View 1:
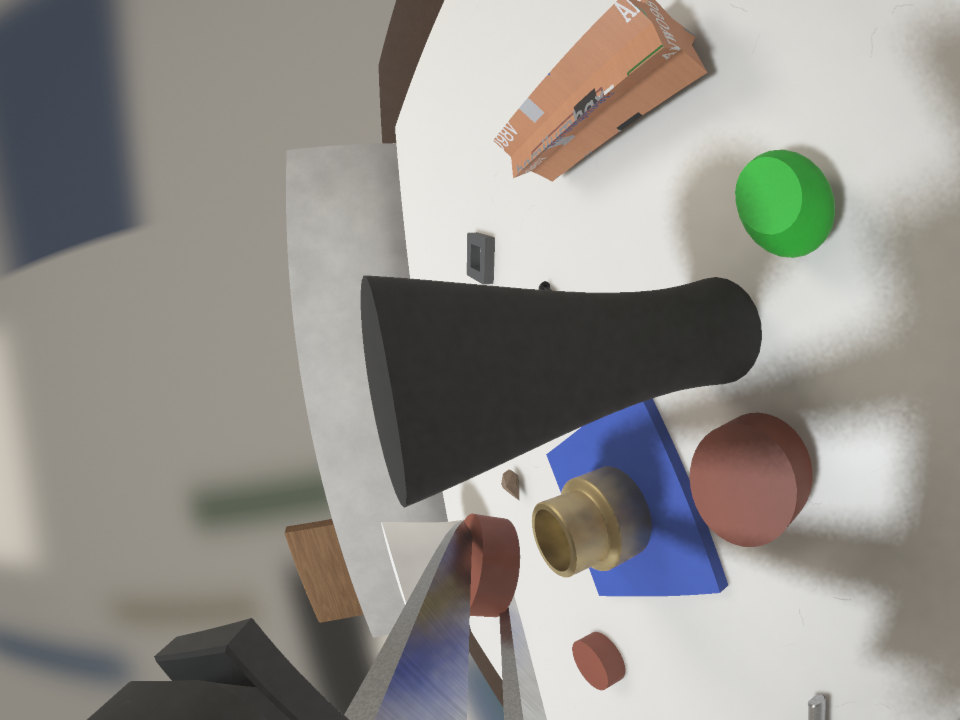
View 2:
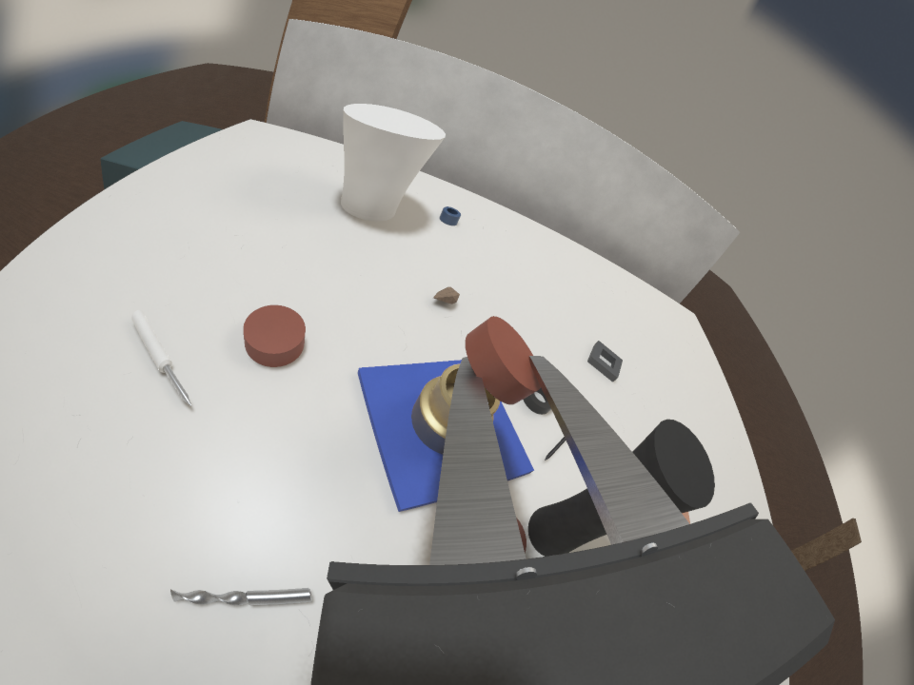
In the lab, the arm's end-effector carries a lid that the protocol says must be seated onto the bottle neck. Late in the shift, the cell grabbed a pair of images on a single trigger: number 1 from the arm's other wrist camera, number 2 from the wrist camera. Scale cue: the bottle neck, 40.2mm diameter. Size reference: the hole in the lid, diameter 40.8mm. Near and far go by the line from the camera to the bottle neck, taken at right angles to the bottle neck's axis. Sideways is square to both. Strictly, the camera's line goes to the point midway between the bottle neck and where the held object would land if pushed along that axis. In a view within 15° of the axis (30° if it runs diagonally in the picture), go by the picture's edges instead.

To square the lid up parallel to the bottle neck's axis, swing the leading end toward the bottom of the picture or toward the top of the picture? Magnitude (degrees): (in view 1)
Up, 24 degrees
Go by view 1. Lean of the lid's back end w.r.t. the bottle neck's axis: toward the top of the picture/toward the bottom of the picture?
Up
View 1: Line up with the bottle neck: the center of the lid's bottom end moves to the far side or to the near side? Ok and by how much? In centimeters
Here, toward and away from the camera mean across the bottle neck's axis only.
Far side, 0.5 cm
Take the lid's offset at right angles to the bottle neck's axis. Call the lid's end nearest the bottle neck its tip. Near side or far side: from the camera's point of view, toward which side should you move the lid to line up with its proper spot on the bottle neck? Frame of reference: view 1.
Far side
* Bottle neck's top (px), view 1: (551, 540)
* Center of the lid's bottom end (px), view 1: (498, 567)
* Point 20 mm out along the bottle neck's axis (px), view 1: (514, 555)
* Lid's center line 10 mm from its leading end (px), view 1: (476, 565)
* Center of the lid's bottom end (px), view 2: (493, 367)
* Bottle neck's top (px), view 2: (471, 389)
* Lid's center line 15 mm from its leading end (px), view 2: (515, 352)
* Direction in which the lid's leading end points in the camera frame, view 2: [-0.72, 0.53, 0.45]
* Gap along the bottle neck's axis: 3.1 cm
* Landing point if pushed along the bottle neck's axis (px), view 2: (470, 397)
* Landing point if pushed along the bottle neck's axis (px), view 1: (558, 545)
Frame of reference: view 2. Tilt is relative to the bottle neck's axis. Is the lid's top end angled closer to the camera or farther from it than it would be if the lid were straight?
It's angled farther from the camera.
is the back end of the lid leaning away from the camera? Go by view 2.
yes
